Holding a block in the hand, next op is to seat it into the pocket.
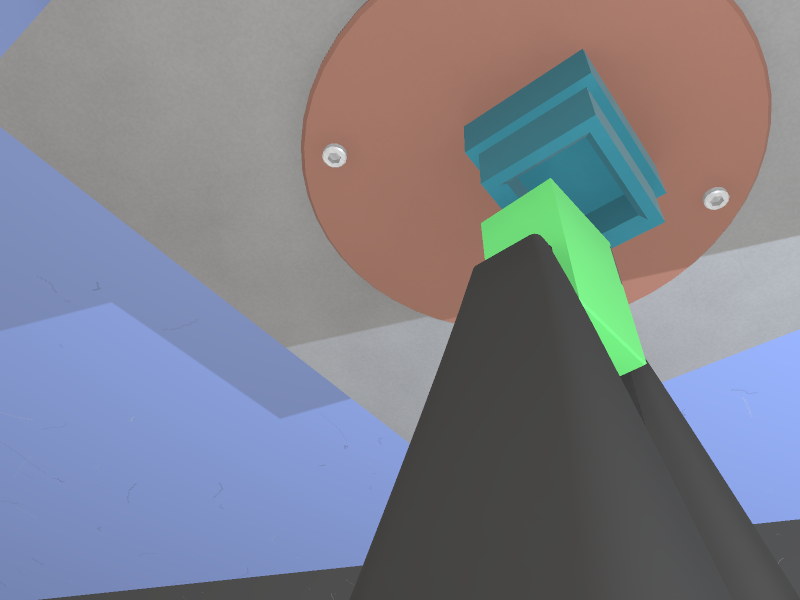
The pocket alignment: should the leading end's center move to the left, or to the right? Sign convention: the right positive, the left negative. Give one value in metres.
0.0064
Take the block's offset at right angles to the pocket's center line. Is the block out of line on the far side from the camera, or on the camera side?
On the far side from the camera, 3.4 mm.
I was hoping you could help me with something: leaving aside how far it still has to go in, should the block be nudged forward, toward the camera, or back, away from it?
forward
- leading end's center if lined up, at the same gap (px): [576, 210]
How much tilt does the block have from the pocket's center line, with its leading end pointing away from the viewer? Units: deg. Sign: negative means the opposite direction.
-3
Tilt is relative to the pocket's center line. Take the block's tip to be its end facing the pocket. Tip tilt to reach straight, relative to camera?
3° away from the camera.
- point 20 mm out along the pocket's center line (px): [590, 271]
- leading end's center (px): [545, 231]
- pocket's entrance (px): [574, 203]
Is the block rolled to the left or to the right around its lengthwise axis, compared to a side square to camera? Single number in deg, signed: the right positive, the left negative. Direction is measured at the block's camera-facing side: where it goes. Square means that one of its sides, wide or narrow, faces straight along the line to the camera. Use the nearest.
-25
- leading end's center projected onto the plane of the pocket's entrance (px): [544, 224]
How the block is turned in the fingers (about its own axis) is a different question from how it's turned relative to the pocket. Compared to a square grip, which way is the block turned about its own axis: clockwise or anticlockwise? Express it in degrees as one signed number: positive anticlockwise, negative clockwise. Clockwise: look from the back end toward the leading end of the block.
2
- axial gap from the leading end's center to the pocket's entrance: 0.0025 m
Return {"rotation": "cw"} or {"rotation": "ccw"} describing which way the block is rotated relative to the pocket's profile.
{"rotation": "ccw"}
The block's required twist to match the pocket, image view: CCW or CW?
CW
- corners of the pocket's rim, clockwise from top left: [507, 187], [586, 140], [639, 218], [563, 257]
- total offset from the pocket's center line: 0.0073 m
